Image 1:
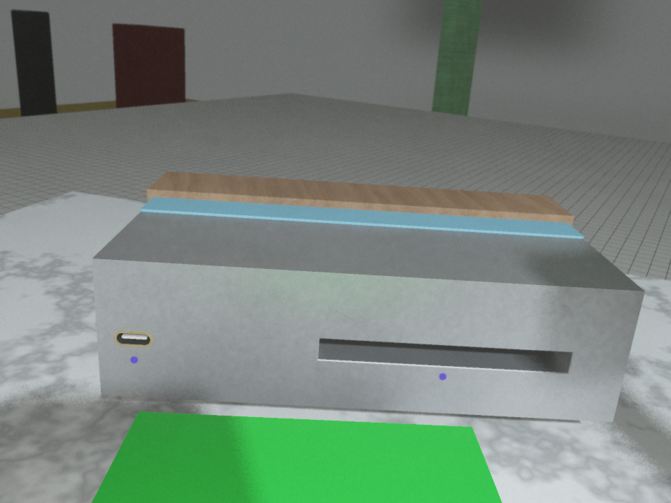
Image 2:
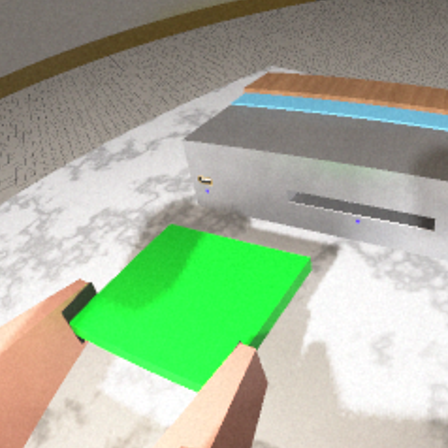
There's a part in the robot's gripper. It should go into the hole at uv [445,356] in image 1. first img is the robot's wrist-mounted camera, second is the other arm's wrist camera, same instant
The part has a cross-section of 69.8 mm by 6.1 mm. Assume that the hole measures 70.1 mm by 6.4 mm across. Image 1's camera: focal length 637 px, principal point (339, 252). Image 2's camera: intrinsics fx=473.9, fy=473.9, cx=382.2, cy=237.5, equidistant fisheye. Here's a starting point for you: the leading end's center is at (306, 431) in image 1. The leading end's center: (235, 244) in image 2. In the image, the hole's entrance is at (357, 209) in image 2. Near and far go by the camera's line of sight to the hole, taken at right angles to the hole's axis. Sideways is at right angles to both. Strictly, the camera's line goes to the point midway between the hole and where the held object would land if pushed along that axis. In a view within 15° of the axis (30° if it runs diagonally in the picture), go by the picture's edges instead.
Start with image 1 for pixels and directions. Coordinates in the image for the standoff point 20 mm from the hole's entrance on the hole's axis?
(458, 395)

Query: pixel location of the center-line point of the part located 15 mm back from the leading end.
(304, 476)

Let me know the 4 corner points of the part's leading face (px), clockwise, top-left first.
(138, 411), (472, 426), (468, 450), (139, 436)

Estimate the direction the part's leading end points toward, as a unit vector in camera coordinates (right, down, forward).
[-0.02, -0.30, 0.95]

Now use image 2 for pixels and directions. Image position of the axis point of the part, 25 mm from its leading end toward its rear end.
(200, 283)

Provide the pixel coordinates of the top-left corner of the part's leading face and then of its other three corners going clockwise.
(171, 223), (310, 257), (312, 269), (174, 234)

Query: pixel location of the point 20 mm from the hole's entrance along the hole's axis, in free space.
(339, 236)

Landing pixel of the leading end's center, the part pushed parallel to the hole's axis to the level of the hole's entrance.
(284, 190)

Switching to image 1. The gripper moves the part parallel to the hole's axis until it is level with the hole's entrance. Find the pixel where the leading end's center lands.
(312, 339)

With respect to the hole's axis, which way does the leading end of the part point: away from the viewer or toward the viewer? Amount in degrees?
2° away

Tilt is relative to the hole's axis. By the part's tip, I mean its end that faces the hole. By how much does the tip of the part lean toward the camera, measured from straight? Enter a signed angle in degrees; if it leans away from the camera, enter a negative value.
-2°

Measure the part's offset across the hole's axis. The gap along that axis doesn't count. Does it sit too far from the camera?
No.

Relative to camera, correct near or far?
Far

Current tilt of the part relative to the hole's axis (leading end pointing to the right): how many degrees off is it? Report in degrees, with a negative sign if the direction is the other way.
-1

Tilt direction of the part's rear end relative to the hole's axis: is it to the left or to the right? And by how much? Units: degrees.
1° right

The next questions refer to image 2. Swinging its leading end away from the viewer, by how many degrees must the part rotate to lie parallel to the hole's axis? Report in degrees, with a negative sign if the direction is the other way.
-2

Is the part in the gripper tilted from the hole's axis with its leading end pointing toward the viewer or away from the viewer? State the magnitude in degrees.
2° away
